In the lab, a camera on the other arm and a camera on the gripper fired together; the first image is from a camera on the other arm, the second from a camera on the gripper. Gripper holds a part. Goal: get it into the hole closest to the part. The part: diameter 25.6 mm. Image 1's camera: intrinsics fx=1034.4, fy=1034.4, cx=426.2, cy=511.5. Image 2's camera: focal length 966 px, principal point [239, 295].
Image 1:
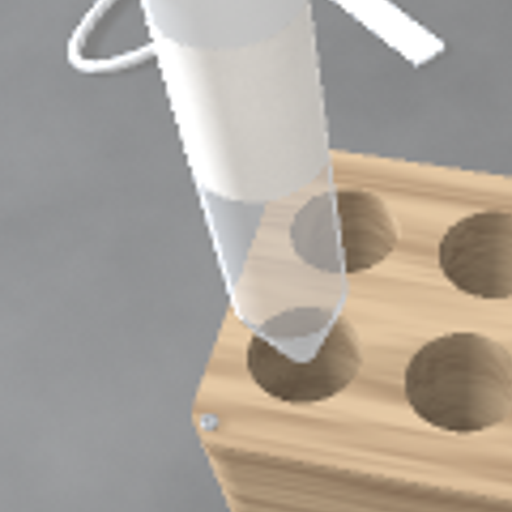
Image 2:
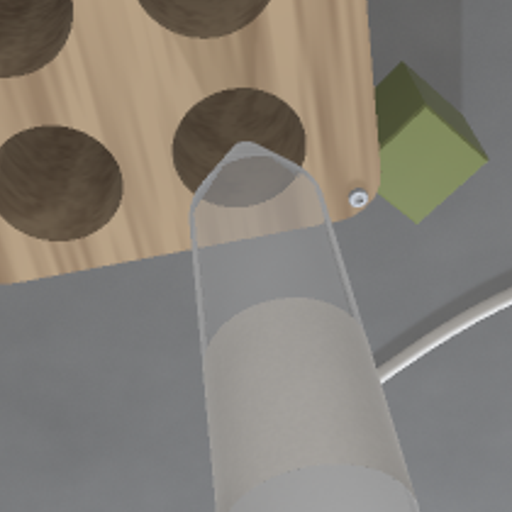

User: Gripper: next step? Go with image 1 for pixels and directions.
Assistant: It's lined up and straight, so slide it straight in.
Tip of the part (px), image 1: [302, 351]
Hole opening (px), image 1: [305, 353]
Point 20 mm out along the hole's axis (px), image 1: [294, 302]
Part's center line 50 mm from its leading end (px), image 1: [271, 204]
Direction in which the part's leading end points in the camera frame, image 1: [0.02, 0.44, 0.90]
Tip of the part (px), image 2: [245, 155]
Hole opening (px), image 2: [239, 150]
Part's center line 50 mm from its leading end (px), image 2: [274, 304]
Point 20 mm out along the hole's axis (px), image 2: [249, 201]
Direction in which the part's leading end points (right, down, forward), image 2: [-0.09, -0.61, 0.79]
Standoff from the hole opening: 2 mm
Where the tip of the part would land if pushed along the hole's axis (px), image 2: [244, 149]
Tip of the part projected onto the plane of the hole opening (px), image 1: [303, 357]
